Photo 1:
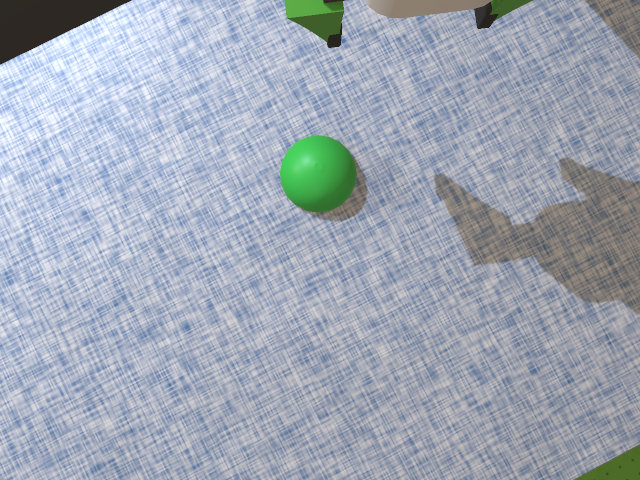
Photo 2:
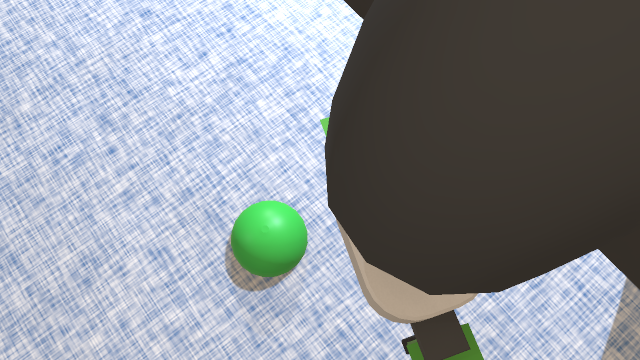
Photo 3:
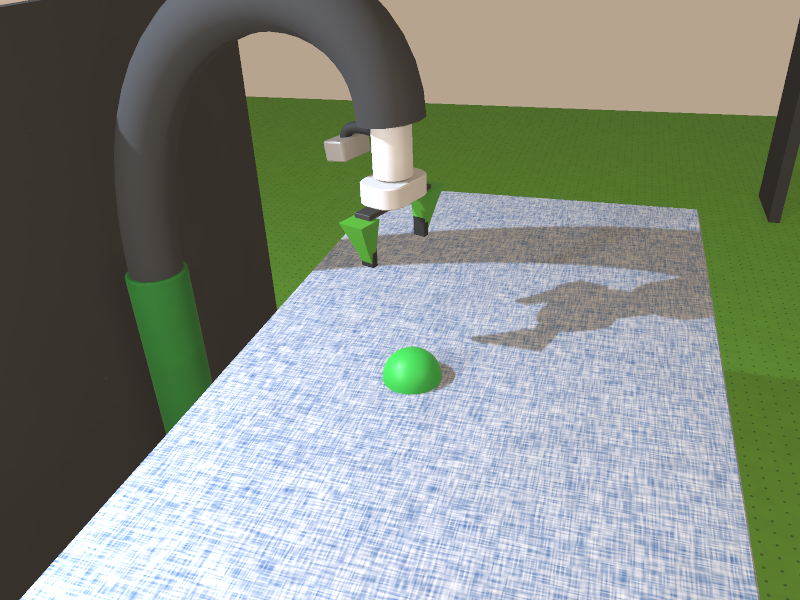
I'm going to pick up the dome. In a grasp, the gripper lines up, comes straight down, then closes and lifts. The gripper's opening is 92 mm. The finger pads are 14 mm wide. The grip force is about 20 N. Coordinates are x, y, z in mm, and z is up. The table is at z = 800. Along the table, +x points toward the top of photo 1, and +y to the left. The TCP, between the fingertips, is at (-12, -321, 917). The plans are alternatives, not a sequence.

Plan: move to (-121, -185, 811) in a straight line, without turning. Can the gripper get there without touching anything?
No

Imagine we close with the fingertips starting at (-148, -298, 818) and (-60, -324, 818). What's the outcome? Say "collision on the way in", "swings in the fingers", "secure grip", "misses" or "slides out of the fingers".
misses
